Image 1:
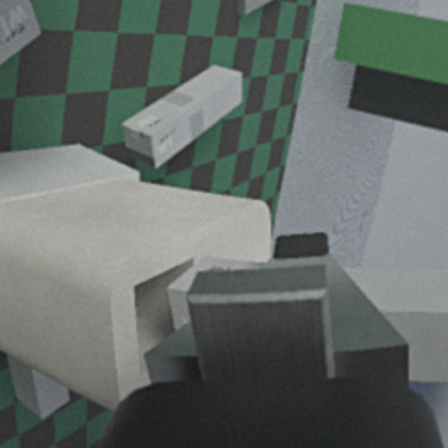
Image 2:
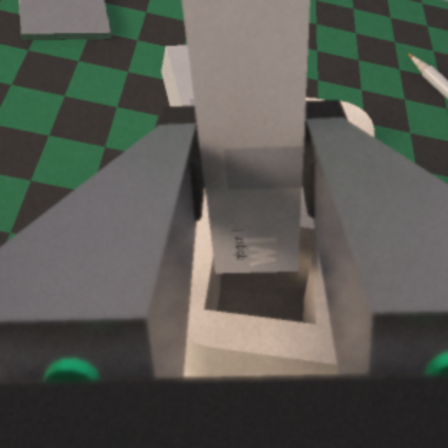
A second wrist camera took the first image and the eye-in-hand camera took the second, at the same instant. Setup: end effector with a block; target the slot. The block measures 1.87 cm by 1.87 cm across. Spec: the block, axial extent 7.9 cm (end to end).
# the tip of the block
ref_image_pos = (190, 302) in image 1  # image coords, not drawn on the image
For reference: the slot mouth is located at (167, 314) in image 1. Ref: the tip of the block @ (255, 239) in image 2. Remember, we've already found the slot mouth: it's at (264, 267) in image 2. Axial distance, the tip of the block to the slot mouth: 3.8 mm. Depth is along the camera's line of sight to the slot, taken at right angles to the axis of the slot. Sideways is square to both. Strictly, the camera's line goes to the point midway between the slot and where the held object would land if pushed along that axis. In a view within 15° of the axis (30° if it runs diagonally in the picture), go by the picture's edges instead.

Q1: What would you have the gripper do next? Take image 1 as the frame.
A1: Tilt the block's rear end 5 degrees toward the bottom of the picture, pivoting on its tip. Twist it 8 degrees clockwise, as seen from its rear end. Move the block 4.8 mm toward the bottom of the picture and 2.7 mm toward the viewer. Then guide it straight in.

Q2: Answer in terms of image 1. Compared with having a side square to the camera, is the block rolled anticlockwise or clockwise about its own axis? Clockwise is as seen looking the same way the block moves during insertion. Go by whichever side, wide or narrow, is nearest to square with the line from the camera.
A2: anticlockwise

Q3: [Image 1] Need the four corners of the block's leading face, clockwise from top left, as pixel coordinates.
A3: (166, 288), (201, 258), (210, 313), (178, 346)

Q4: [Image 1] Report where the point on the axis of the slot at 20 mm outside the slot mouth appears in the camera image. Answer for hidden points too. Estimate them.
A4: (236, 333)

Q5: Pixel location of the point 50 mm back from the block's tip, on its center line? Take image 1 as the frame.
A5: (385, 322)

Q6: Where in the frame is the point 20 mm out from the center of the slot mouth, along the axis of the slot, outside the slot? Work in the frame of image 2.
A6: (268, 219)

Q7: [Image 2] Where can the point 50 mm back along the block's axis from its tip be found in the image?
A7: (248, 73)

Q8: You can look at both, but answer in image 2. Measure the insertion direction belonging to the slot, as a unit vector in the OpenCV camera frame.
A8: [0.01, 0.69, 0.72]

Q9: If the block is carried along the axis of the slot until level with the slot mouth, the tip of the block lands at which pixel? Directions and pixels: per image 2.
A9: (254, 248)

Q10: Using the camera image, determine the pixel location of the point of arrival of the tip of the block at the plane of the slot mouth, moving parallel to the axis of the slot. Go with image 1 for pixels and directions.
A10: (178, 298)

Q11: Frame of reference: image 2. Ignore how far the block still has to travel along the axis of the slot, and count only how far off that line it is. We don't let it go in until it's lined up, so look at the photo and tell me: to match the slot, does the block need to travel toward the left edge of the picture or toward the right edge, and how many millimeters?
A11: Toward the right edge, 2.6 mm

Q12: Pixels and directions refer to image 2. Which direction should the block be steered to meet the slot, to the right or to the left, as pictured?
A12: It should be steered to the right.
